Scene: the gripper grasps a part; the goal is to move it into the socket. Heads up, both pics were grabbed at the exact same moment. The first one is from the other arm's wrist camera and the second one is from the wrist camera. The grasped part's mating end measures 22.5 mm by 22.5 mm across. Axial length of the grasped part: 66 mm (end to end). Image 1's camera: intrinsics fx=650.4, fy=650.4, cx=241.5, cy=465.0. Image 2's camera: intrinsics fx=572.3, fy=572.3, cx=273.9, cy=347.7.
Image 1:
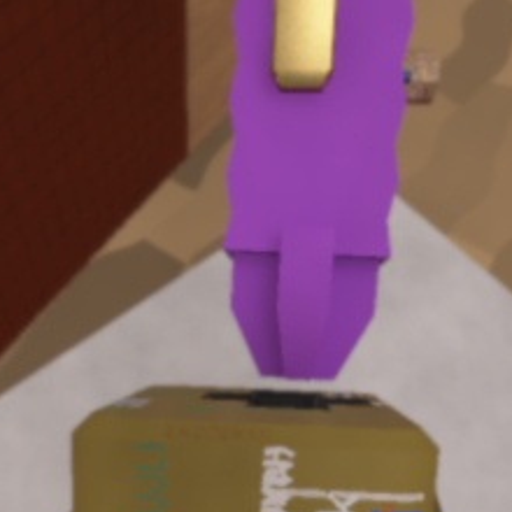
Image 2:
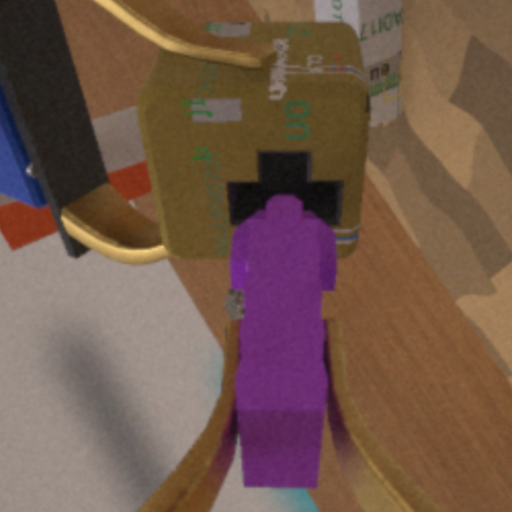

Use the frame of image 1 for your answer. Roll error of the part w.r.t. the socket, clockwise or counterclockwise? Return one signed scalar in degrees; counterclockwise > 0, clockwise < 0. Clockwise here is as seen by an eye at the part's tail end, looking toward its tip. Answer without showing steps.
-1
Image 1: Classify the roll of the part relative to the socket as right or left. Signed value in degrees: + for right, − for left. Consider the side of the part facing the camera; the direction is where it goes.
-1
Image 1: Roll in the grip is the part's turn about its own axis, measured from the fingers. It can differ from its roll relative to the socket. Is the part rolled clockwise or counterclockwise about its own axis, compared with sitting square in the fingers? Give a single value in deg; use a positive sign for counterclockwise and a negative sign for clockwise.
0
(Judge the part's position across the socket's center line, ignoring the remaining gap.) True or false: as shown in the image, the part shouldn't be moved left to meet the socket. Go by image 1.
False
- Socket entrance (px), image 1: (286, 398)
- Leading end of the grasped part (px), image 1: (297, 378)
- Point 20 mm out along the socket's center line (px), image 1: (293, 273)
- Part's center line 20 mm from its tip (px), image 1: (305, 251)
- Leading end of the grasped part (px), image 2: (284, 217)
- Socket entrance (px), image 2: (285, 204)
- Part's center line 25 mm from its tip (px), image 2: (283, 286)
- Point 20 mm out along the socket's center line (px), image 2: (283, 254)
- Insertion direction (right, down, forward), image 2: [0.03, -0.72, 0.69]
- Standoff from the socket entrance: 0.003 m
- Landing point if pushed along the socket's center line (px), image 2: (284, 209)
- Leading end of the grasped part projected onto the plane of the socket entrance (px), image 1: (295, 399)
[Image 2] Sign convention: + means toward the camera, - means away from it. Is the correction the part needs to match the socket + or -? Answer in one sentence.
The correction is +.
